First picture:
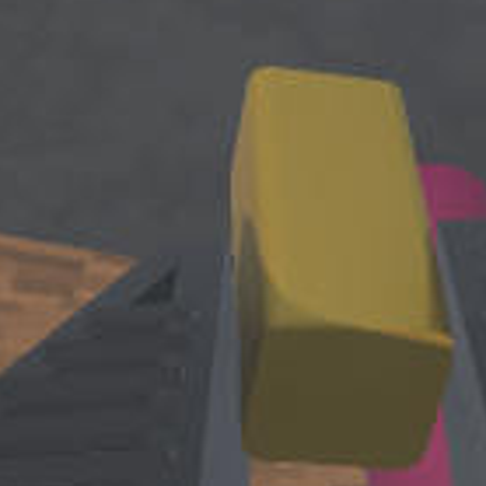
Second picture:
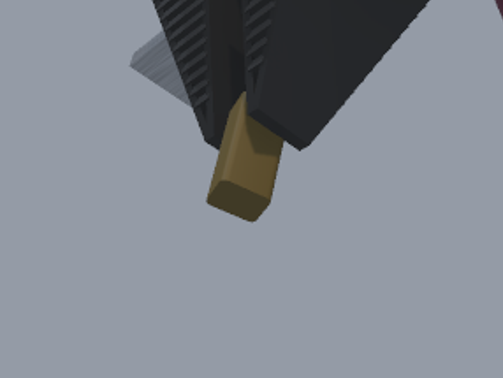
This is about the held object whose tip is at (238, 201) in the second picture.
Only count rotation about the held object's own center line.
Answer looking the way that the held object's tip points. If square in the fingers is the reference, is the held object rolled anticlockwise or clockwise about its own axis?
Clockwise

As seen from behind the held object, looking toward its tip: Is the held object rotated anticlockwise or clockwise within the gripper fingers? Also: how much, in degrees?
Clockwise, 14°

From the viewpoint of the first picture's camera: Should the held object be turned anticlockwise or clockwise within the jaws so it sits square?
Anticlockwise

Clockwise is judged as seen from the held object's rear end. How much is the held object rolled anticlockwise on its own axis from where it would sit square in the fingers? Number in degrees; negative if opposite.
-14
